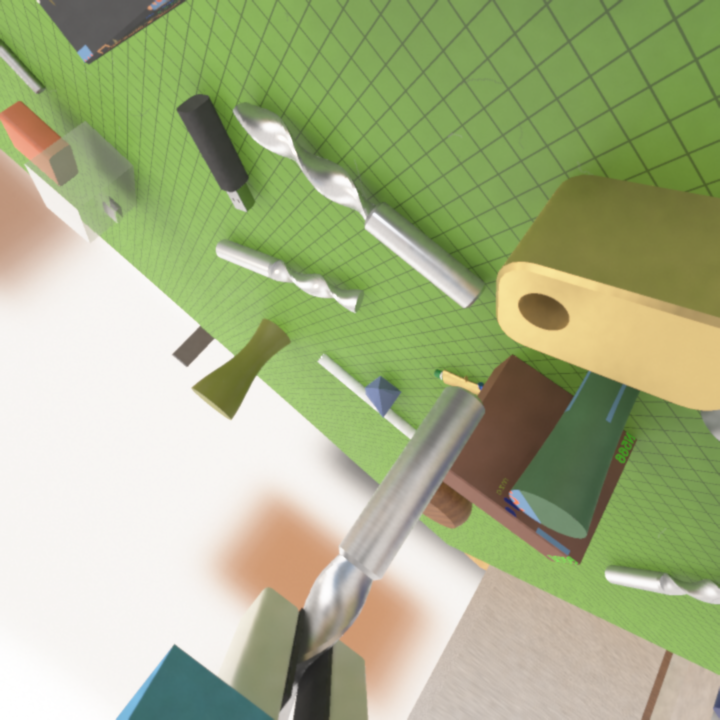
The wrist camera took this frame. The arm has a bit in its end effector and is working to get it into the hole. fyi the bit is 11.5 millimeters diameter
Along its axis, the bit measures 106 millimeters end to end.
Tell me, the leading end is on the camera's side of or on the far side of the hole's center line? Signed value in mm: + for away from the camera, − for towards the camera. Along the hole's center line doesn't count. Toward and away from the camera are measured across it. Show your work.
Leading end at (466, 397), hole at (542, 312)
Gap along the axis ≈ 21.3 mm
Pushed straight in, it lands at (506, 336)
Its miss has a component of 38.8 px away from the camera
Scale that way ≈ 2.35 px/mm
Offset = 38.8 / 2.35 = 16.5 mm
So: 16.5
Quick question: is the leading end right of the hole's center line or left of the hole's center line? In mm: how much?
left, 4.4 mm
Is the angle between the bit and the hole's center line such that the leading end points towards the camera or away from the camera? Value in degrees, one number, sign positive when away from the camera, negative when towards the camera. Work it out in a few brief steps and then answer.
If it were straight, the bit would be seen about 66° from end-on
It's seen about 67° from end-on
Its back end leans 67 - 66 = 1° away from the camera, so its leading end points towards the camera
So: -1
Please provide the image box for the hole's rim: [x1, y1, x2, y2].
[518, 293, 569, 330]
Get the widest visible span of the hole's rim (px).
55 px
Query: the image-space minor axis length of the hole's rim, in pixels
33 px
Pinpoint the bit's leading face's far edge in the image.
(463, 403)
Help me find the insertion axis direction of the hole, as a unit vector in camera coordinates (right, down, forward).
[0.58, -0.74, 0.35]
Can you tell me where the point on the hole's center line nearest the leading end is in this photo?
(499, 381)
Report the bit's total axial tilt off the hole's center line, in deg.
1 degree
